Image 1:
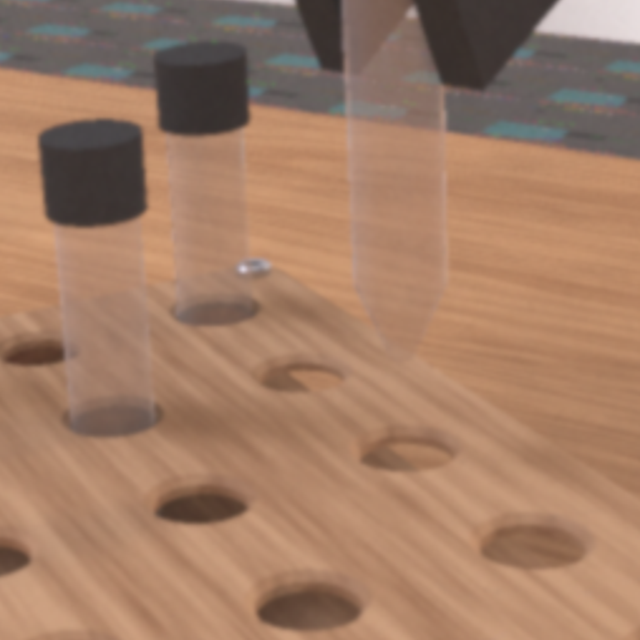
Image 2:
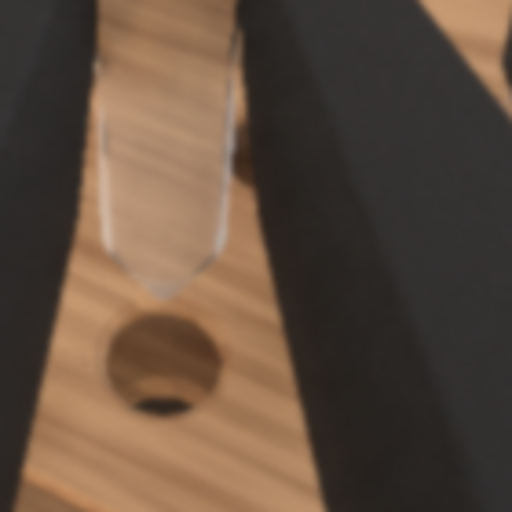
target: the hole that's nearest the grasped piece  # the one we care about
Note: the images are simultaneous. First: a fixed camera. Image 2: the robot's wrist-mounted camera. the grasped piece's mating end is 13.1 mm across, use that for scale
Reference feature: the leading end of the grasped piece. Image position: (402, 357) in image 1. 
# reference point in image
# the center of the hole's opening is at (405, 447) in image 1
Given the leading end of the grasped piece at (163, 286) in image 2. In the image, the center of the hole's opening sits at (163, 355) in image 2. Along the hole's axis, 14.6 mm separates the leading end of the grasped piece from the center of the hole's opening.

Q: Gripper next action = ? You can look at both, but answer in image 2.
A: It's lined up and straight, so guide it straight in.
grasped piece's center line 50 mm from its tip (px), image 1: (392, 19)
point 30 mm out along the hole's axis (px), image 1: (401, 257)
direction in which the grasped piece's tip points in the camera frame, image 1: [0.10, 0.92, 0.37]
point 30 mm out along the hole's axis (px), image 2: (163, 209)
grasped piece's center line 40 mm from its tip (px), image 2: (166, 55)
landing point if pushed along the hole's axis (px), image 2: (163, 353)
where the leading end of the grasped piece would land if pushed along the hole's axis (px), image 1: (404, 448)
